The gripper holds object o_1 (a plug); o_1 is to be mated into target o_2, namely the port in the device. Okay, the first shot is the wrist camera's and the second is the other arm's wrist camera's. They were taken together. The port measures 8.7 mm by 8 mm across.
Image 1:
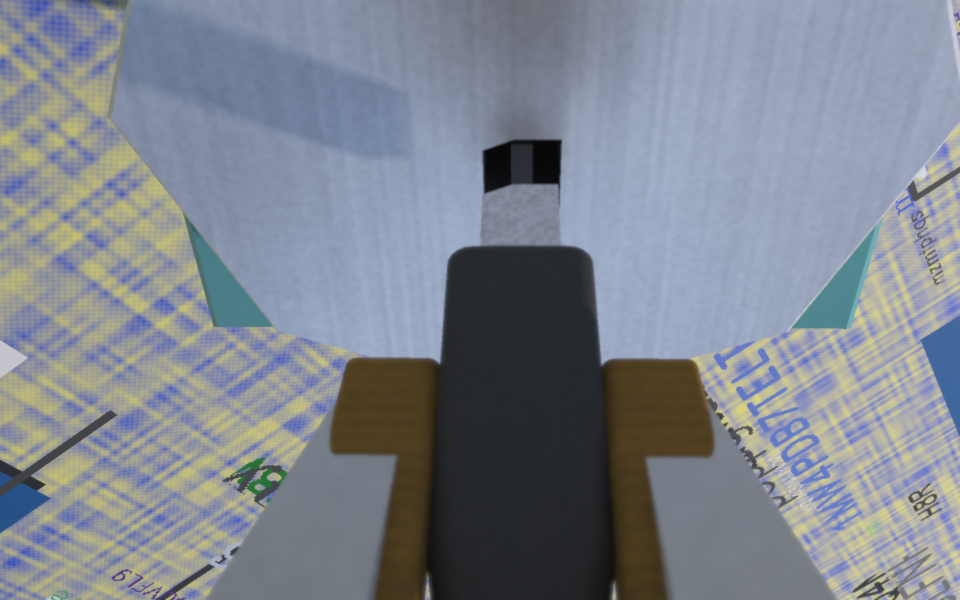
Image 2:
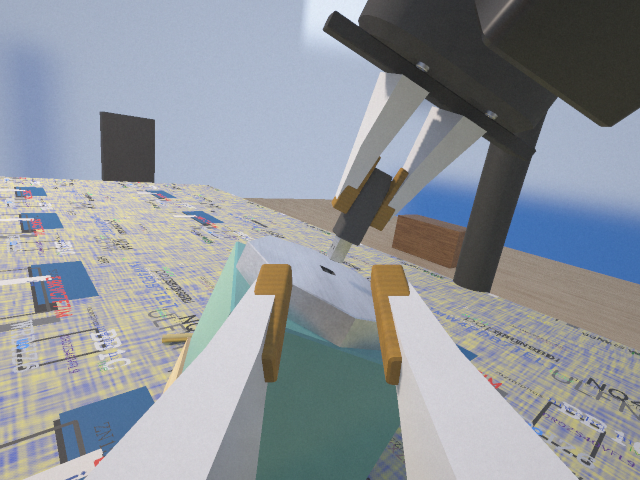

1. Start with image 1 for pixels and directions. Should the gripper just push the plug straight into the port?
Yes. It's lined up and straight, so slide it straight in.
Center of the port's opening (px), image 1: (521, 174)
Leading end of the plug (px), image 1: (519, 215)
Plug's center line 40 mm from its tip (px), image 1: (520, 563)
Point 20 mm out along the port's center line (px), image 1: (521, 308)
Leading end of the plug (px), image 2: (334, 259)
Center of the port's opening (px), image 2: (328, 270)
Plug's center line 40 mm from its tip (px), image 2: (371, 187)
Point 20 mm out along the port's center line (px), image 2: (346, 235)
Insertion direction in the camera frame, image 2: [-0.45, 0.88, 0.17]
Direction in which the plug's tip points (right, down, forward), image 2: [-0.45, 0.88, 0.18]
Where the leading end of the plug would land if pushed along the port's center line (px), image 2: (328, 270)
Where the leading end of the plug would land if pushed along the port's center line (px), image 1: (520, 176)
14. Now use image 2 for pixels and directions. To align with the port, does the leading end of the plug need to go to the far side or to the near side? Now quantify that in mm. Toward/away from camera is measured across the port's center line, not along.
0 mm
